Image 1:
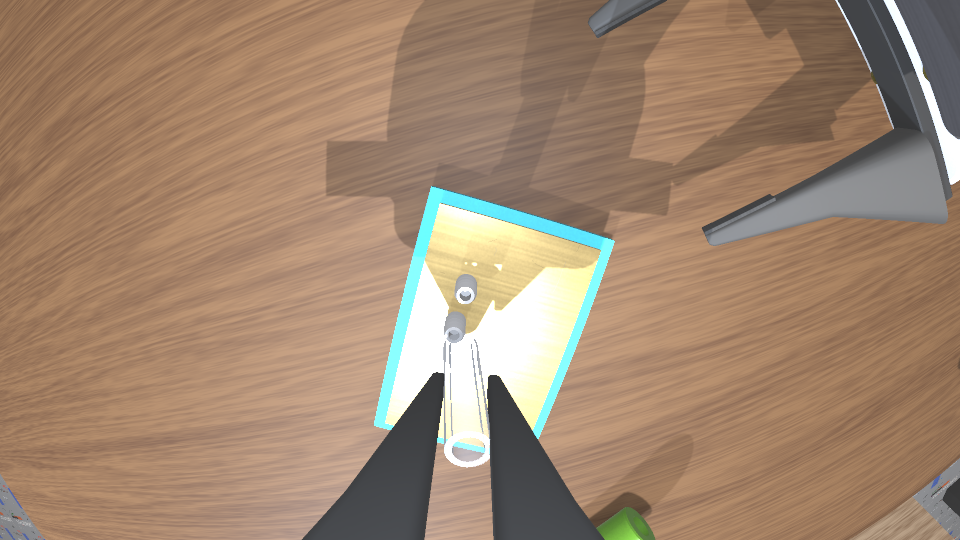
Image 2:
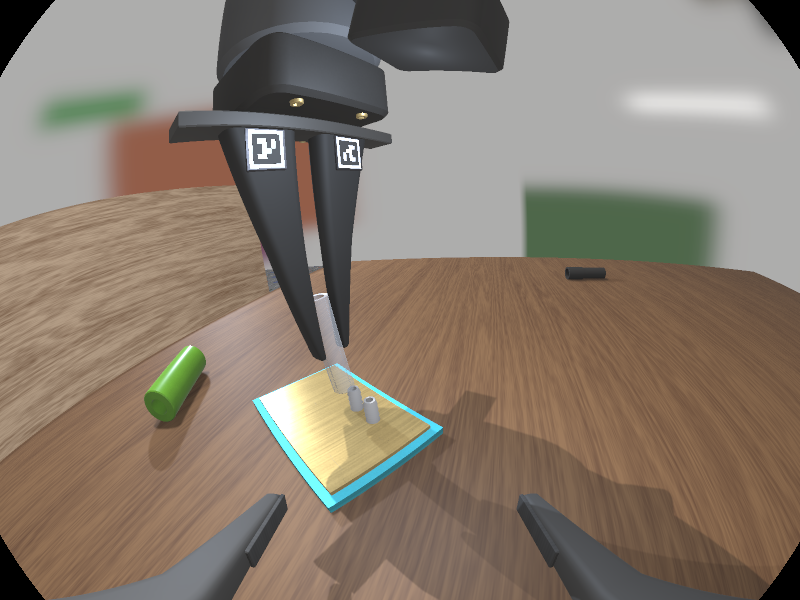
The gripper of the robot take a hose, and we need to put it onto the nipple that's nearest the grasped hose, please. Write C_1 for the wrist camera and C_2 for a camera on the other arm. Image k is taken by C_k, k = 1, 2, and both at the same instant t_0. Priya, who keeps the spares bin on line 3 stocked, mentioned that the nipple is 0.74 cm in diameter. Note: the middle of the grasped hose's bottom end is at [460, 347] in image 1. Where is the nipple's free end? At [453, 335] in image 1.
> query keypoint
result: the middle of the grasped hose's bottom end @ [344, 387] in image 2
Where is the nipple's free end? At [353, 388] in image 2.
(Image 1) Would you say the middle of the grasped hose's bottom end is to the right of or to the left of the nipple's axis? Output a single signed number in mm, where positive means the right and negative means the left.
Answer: 2.6
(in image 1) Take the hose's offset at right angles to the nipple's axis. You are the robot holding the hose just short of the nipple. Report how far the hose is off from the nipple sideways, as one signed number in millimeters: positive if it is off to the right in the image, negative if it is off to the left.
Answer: +2.6 mm
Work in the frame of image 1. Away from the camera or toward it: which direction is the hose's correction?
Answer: Toward the camera.
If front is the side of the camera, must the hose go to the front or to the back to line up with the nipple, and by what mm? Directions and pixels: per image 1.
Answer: To the front, 3.9 mm.
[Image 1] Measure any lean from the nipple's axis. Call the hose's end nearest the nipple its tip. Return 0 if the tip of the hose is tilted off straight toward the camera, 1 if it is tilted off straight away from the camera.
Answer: 0
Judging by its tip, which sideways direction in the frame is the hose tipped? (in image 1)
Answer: Left
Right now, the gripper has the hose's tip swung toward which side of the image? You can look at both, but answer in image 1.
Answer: Left
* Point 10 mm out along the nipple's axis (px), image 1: [452, 347]
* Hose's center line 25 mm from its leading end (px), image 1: [463, 389]
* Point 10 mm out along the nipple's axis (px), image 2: [349, 372]
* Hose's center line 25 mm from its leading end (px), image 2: [330, 346]
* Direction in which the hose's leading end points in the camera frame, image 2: [0.18, 0.92, 0.34]
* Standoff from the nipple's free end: 0.7 mm
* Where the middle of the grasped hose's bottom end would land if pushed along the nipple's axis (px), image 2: [344, 388]
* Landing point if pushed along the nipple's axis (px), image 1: [460, 346]
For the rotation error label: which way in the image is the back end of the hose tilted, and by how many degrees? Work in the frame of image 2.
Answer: Left, 6°
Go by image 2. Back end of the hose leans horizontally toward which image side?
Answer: Left
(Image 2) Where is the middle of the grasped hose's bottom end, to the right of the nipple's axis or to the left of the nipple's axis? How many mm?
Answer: 4.4 mm left
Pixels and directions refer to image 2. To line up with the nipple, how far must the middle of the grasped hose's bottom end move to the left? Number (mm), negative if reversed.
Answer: -4.4
